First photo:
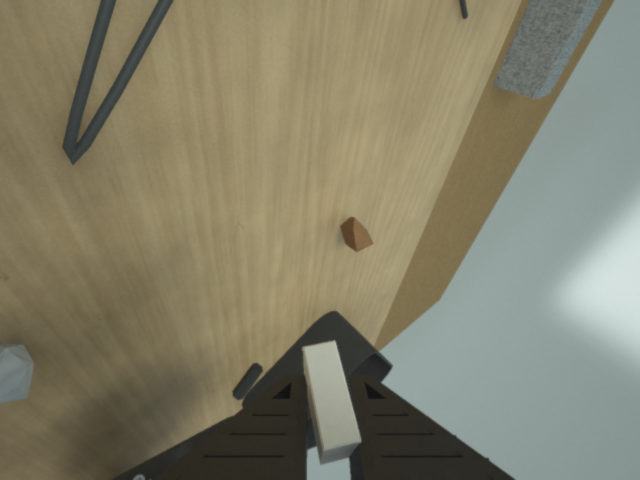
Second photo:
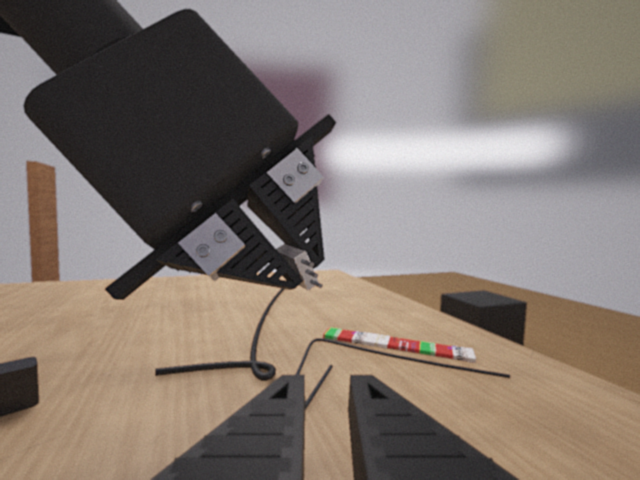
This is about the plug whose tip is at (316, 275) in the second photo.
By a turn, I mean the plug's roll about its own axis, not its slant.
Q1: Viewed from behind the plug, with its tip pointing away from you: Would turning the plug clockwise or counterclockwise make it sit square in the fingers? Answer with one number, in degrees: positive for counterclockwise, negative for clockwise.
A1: -12
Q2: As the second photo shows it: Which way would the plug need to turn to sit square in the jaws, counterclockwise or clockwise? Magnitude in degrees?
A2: Counterclockwise, 12°
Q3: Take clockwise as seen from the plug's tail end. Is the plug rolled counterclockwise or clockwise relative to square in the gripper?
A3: Counterclockwise
